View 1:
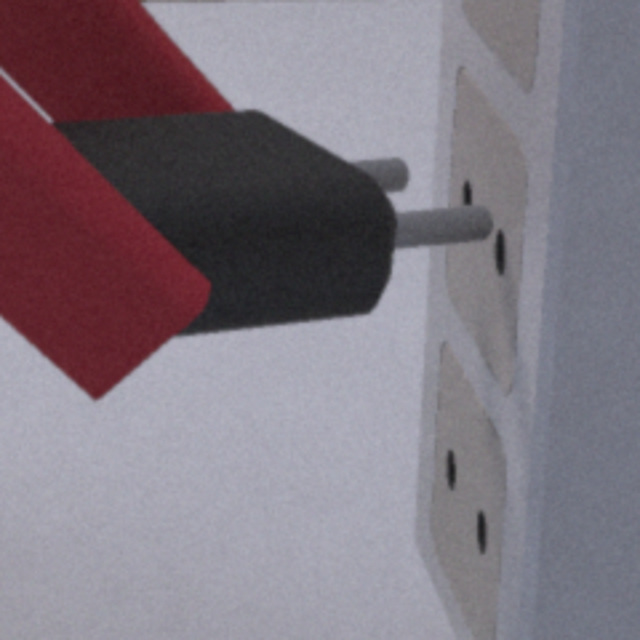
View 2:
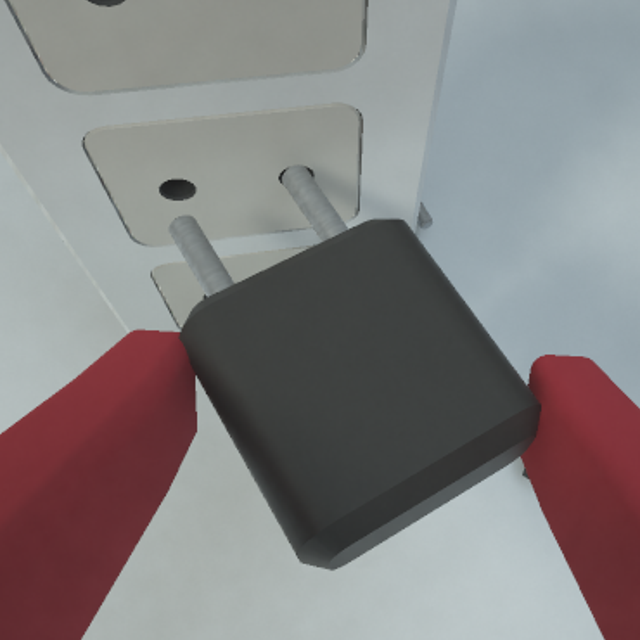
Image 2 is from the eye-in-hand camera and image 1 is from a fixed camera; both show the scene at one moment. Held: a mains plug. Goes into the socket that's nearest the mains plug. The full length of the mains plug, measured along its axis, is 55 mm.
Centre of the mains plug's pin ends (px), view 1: x=442, y=197
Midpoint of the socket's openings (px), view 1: x=483, y=226
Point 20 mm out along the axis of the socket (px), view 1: x=326, y=230
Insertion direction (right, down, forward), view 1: [0.98, -0.04, 0.20]
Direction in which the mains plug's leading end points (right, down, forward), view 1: [0.84, -0.14, 0.53]
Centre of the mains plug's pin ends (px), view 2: x=237, y=197
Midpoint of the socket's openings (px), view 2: x=237, y=183
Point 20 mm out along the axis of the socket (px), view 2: x=251, y=293
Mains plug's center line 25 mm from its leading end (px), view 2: x=318, y=322
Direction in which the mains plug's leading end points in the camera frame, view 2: [-0.53, -0.79, 0.32]
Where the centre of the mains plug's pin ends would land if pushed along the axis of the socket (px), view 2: x=234, y=168
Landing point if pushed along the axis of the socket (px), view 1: x=485, y=197
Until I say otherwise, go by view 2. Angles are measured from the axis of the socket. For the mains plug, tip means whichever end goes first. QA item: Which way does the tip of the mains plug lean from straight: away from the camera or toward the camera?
The tip leans 5° away from the camera.
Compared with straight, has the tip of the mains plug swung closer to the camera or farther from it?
farther
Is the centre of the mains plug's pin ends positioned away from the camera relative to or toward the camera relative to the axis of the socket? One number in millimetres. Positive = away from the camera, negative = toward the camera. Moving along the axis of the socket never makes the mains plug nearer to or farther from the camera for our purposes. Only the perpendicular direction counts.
-4
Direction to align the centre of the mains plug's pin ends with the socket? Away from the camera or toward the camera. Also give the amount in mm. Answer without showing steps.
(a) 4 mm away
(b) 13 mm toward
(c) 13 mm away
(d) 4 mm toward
a
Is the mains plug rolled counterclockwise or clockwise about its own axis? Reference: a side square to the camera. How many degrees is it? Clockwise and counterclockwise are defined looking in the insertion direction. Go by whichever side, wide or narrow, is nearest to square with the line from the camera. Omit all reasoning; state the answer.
12° clockwise
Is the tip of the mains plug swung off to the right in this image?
No.
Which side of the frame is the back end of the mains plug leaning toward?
Right
